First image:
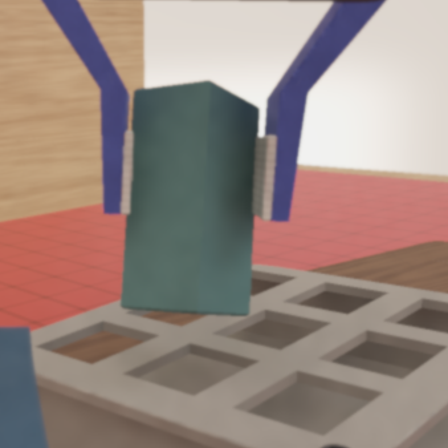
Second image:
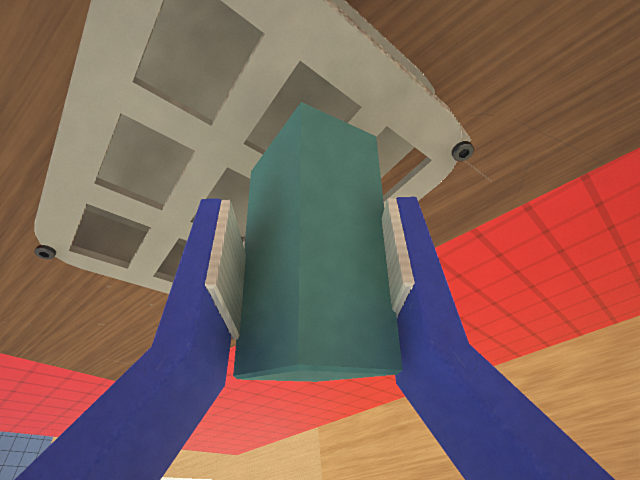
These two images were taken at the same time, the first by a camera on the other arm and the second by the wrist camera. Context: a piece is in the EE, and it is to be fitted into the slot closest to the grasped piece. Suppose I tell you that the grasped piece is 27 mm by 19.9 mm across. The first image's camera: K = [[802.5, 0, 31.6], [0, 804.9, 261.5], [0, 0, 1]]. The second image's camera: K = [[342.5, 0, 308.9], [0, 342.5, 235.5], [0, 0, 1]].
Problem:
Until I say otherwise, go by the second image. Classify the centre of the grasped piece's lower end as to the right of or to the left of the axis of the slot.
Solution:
Right

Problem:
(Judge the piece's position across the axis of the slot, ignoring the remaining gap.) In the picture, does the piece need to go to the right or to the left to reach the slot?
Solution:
It needs to go to the left.

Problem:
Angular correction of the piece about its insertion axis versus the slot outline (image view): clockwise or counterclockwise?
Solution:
clockwise

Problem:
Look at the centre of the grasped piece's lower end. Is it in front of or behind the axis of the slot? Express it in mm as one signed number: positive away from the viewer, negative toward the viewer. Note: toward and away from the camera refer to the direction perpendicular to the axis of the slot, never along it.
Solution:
-0.4

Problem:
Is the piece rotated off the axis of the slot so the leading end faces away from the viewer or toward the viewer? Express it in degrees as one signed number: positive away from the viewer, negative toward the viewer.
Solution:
-16

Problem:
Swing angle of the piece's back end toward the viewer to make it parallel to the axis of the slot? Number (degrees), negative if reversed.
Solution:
+16

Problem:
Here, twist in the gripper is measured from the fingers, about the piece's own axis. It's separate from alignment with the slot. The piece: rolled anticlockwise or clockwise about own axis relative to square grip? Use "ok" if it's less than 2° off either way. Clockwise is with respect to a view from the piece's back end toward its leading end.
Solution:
Clockwise

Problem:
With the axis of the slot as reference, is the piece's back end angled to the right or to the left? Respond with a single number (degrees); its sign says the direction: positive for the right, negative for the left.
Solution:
-5

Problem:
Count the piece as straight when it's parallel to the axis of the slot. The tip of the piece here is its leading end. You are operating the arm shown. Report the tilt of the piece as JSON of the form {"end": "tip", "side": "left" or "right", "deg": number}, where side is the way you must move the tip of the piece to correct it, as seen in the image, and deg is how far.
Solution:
{"end": "tip", "side": "left", "deg": 5}
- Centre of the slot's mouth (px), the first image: (191, 367)
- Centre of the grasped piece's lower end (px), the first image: (186, 313)
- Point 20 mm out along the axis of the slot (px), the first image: (191, 287)
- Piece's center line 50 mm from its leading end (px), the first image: (198, 104)
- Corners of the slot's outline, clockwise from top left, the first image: (122, 373), (190, 343), (260, 360), (193, 395)
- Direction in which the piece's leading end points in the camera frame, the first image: [-0.07, 1.00, -0.04]
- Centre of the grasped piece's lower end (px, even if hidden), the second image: (309, 152)
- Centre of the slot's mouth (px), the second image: (300, 126)
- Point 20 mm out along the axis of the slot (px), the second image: (305, 169)
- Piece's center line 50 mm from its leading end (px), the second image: (309, 367)
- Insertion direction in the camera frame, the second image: [-0.07, -0.73, 0.68]
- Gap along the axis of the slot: 13.9 mm
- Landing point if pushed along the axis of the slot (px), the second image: (305, 124)
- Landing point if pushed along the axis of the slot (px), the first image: (186, 368)

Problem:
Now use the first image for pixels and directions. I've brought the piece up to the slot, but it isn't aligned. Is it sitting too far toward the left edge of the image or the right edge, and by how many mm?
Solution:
The left edge, 1.4 mm

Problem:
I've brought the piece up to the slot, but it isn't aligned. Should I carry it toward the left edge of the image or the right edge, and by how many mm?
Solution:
The right edge, 1.4 mm

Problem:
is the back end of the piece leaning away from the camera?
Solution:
yes

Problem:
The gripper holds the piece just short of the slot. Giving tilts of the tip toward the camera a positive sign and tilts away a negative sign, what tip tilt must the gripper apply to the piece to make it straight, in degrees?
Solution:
-17°
